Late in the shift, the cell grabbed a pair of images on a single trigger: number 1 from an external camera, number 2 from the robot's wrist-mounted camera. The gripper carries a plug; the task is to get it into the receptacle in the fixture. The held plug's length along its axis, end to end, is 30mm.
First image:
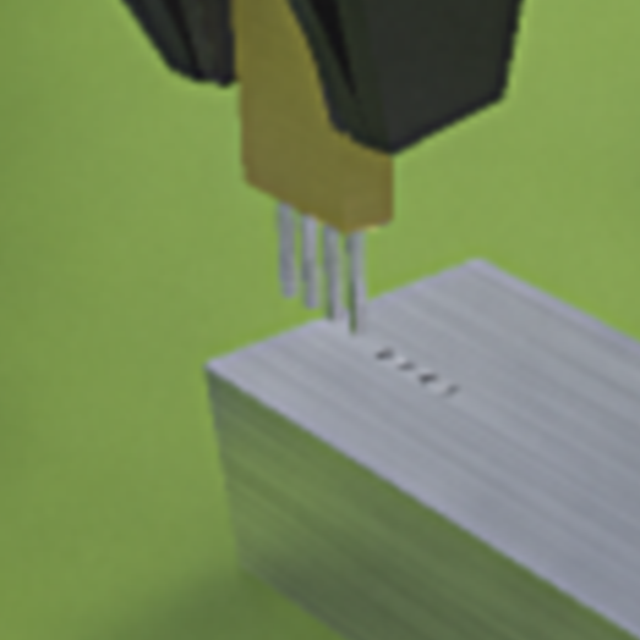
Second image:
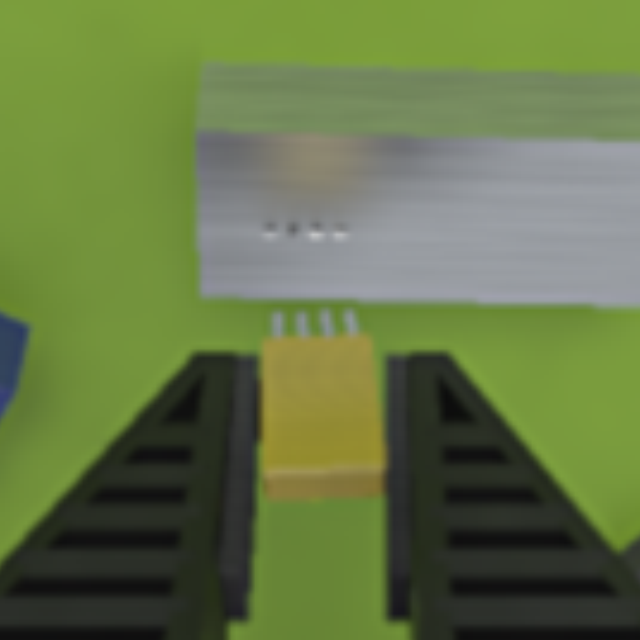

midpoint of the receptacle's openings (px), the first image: [416, 370]
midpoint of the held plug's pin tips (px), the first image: [323, 313]
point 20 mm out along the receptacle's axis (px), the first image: [371, 66]
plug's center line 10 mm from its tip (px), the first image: [315, 155]
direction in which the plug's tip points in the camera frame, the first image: [0.04, 0.88, 0.47]
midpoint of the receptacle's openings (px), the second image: [305, 230]
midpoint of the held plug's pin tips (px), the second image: [314, 314]
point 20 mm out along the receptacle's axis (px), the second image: [305, 346]
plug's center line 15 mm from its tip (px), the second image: [319, 393]
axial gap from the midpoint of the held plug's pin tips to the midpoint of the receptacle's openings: 7 mm
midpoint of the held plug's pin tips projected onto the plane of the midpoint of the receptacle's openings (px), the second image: [314, 278]
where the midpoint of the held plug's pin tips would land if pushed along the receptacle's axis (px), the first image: [339, 410]
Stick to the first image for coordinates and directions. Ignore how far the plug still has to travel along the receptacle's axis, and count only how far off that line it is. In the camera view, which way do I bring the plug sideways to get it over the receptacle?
To the right
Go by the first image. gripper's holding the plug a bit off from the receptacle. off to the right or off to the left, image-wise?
to the left
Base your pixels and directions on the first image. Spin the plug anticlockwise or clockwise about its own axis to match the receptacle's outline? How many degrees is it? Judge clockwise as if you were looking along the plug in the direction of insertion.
3 deg clockwise
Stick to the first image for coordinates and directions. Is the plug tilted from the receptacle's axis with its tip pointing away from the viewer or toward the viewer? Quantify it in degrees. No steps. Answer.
1 deg toward
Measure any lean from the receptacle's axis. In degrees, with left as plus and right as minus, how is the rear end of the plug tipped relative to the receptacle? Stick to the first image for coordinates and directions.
-6°
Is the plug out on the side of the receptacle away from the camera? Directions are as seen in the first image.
No
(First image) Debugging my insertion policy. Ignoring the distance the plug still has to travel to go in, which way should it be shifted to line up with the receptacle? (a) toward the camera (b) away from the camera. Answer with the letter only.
b
